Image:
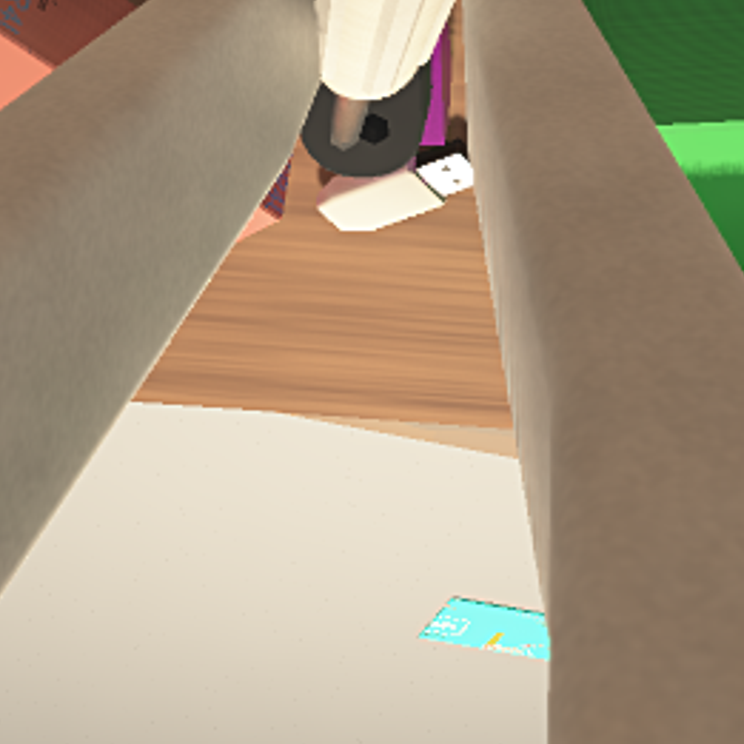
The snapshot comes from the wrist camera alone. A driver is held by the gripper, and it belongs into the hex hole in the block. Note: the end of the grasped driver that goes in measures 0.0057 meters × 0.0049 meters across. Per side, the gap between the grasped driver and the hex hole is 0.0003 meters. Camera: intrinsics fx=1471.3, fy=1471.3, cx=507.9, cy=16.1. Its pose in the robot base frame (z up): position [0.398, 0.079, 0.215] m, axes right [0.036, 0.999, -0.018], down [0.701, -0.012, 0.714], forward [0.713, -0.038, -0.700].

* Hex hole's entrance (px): (373, 129)
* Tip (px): (343, 135)
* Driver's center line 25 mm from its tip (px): (349, 112)
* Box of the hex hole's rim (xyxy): [358, 113, 388, 144]
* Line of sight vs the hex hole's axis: 23 deg
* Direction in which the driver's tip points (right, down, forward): [-0.14, 0.23, 0.96]
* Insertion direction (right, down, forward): [0.03, -0.31, 0.95]
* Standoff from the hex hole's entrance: 3 mm
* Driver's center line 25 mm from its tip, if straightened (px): (322, 192)

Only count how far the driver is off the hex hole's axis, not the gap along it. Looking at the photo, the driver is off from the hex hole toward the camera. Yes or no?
No

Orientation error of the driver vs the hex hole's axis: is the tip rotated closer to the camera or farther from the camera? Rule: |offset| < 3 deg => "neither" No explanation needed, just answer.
Farther

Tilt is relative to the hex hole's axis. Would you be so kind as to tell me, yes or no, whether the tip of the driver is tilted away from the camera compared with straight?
Yes

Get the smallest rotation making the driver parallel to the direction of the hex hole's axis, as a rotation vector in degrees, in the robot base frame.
[10, 31, 5]

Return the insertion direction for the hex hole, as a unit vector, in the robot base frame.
[0.46, 0.00, -0.89]

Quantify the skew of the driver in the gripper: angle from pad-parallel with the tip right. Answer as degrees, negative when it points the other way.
-11

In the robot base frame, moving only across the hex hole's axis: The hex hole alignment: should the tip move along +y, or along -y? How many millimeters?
5 mm +y

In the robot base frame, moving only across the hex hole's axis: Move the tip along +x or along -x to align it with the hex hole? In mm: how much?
0 mm
